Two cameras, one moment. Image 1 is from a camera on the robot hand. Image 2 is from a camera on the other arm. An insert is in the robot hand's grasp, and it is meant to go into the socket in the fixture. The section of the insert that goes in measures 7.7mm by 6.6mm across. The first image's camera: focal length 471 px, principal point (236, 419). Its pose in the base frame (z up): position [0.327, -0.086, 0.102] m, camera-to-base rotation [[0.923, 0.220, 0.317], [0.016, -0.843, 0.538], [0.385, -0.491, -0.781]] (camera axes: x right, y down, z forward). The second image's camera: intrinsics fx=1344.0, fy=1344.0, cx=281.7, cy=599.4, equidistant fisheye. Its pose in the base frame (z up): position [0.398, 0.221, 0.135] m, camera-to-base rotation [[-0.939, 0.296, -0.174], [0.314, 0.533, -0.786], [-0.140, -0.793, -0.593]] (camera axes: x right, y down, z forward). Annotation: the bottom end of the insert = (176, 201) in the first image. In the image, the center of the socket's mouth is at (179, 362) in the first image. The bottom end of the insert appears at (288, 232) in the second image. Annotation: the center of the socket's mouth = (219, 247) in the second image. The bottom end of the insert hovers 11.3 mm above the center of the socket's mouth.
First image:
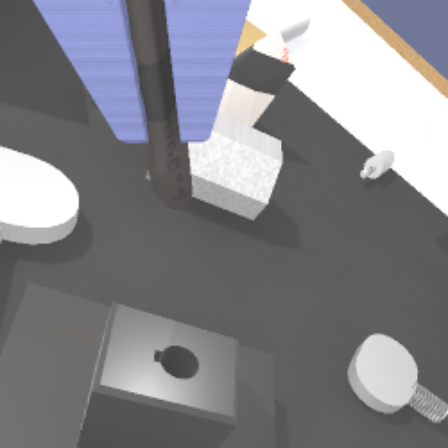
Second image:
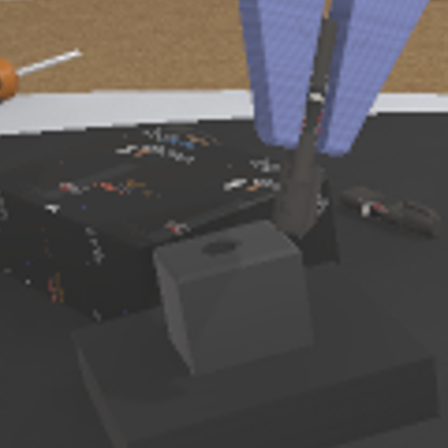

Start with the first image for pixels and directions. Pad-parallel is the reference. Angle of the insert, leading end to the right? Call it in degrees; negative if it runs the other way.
0
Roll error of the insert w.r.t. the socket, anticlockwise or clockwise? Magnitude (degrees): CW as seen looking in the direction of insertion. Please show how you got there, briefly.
Across its leading end, its midline runs from (164, 198) to (188, 204)
Matched to the socket, that would run from (163, 201) to (189, 202)
So it's rolled about 12° clockwise
=> Clockwise, 12°
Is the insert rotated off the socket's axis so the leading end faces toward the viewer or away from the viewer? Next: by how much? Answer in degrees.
Away, 14°
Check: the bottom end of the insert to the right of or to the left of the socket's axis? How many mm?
Left, 11.5 mm
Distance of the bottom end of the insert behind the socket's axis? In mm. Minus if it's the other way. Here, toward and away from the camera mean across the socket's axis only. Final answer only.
28.0
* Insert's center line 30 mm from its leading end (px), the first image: (151, 21)
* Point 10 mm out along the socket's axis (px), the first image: (197, 327)
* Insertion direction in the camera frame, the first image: [-0.39, 0.49, 0.78]
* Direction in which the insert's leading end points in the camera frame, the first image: [0.00, 0.39, 0.92]
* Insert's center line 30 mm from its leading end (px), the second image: (317, 71)
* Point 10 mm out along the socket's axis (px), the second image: (211, 202)
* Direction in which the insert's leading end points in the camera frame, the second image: [-0.17, 0.92, 0.34]
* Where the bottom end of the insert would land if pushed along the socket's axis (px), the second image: (296, 288)
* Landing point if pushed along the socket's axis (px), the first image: (161, 246)
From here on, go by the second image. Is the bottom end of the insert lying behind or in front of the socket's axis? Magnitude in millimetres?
In front, 27.1 mm
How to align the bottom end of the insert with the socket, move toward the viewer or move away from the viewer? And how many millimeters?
Away, 27.1 mm
